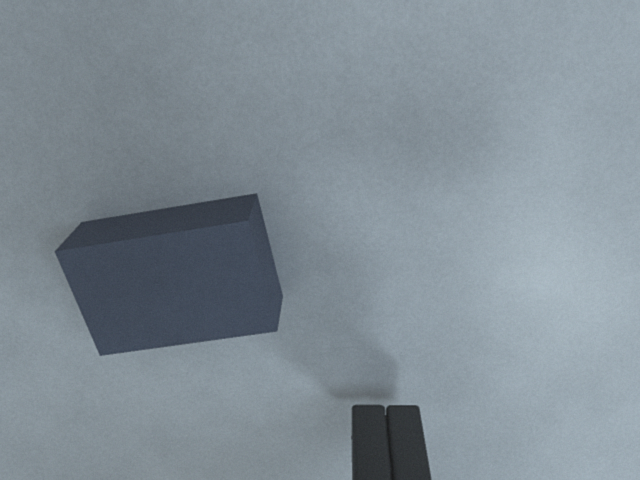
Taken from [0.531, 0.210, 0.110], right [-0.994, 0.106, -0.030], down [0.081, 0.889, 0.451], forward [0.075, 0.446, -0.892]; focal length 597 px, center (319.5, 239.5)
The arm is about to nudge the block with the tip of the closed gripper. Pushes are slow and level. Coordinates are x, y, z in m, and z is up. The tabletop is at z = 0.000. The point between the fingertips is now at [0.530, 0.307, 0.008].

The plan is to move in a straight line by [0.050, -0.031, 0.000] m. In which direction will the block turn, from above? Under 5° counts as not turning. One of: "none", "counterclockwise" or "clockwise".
clockwise

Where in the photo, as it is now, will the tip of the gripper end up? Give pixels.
[133, 320]

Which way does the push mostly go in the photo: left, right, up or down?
left

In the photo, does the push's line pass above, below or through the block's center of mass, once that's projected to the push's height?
Below it
